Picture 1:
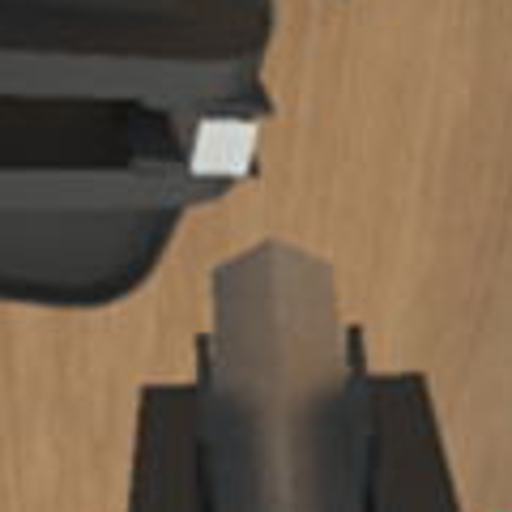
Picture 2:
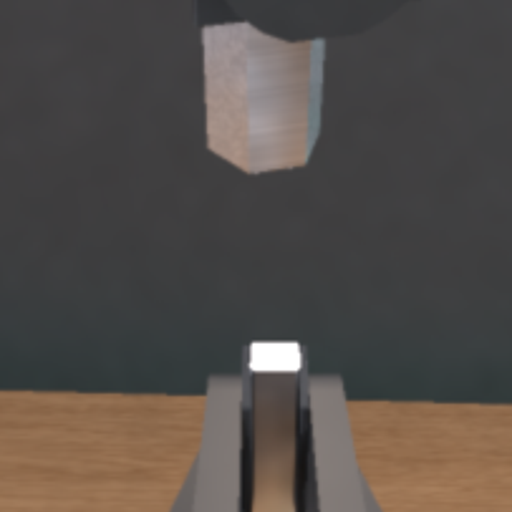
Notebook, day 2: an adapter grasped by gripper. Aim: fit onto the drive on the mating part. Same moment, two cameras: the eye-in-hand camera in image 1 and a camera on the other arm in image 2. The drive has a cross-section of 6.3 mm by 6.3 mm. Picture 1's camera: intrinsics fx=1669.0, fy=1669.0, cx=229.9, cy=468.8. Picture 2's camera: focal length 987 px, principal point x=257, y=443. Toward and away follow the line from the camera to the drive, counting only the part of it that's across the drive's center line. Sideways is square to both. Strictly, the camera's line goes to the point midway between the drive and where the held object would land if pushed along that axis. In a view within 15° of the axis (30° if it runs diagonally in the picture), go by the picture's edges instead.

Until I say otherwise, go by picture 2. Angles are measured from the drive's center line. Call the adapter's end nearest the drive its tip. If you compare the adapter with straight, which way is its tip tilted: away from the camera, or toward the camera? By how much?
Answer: Away from the camera, 13 degrees
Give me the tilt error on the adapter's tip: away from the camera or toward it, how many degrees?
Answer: Away from the camera, 13°
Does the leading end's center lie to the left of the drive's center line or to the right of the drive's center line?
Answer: left
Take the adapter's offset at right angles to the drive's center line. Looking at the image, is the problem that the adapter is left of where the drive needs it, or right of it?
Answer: It's left of it.
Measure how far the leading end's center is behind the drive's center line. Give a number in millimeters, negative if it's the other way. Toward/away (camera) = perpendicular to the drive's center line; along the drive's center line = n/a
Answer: -3.3
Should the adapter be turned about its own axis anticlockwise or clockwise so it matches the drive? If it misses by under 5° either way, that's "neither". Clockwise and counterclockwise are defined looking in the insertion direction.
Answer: clockwise
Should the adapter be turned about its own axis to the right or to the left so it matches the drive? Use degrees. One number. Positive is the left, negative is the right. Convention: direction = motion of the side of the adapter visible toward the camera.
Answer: 14
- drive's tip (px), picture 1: x=224, y=147
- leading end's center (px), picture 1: x=273, y=294
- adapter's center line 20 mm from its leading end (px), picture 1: x=282, y=421
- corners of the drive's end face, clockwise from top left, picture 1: x=202, y=120, x=257, y=123, x=245, y=174, x=191, y=171
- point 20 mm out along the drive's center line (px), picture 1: x=272, y=247
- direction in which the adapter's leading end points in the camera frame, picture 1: [-0.02, -0.63, 0.78]
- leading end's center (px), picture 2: x=264, y=142
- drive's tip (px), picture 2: x=275, y=356
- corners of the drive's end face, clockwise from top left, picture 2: x=251, y=344, x=297, y=344, x=299, y=369, x=251, y=369
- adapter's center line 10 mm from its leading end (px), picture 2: x=264, y=60
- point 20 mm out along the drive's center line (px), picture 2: x=276, y=218
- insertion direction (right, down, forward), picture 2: [0.00, 0.80, 0.61]
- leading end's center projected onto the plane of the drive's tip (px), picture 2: x=263, y=369
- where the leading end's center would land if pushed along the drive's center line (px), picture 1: x=198, y=133
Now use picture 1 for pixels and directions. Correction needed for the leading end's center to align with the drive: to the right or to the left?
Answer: right
